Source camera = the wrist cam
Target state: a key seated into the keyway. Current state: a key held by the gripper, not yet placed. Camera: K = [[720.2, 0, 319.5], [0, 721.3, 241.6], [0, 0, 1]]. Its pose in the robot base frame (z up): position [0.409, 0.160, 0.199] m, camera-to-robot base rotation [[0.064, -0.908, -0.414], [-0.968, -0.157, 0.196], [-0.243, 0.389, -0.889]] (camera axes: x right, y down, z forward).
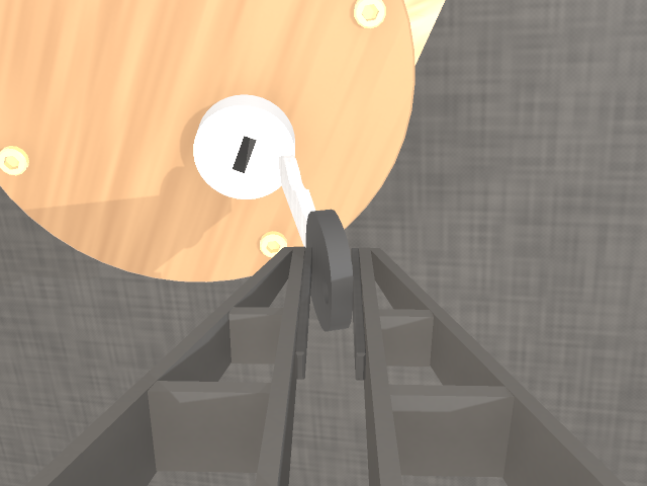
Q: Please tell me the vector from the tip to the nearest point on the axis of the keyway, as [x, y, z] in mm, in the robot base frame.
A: [-3.0, 9.0, 2.3]

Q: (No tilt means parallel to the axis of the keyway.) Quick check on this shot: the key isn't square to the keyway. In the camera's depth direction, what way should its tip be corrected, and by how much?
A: Away from the camera, 3°

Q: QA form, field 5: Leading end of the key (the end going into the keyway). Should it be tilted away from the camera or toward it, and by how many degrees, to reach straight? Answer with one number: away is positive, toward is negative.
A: 3°

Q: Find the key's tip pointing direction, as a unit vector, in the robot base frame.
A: [0.15, 0.46, -0.87]

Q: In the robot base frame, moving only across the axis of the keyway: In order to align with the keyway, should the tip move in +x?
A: No

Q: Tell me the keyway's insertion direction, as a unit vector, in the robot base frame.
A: [0.09, 0.27, -0.96]

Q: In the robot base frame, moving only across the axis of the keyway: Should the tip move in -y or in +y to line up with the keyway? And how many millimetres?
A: +y, 9 mm

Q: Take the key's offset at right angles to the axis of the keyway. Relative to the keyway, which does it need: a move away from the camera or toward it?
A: away

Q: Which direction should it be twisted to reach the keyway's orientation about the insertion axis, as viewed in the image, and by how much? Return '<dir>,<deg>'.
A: clockwise,21

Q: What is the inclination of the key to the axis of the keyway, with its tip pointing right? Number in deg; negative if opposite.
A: -12

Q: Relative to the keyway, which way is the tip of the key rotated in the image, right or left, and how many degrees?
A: Left, 12 degrees
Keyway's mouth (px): [244, 154]
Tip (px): [284, 161]
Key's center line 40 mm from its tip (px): [328, 270]
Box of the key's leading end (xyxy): [278, 155, 290, 167]
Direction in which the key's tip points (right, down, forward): [-0.22, -0.55, 0.80]
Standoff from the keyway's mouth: 10 mm
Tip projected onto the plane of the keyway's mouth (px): [285, 144]
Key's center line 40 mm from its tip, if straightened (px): [280, 257]
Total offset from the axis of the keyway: 10 mm
